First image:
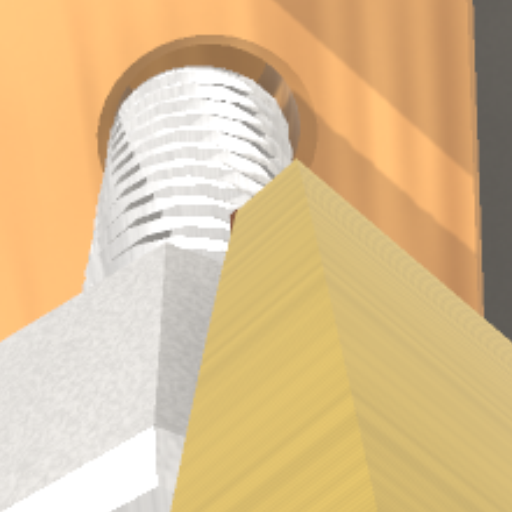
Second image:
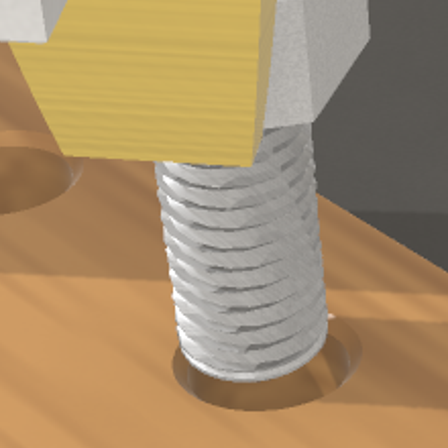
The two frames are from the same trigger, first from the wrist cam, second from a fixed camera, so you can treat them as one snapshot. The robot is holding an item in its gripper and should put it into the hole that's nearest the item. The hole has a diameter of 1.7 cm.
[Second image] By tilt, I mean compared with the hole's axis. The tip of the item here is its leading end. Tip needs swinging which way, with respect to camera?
Toward the camera.
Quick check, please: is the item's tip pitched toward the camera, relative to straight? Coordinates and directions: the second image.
No
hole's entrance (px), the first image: (208, 138)
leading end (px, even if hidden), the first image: (199, 142)
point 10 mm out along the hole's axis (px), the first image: (216, 190)
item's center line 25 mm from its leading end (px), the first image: (194, 331)
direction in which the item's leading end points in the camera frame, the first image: [-0.01, -0.38, 0.92]
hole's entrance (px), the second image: (267, 356)
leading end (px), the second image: (254, 335)
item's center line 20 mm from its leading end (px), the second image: (236, 182)
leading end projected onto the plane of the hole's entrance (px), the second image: (255, 356)
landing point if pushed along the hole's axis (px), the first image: (197, 130)
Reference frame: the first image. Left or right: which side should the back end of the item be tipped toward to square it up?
Right
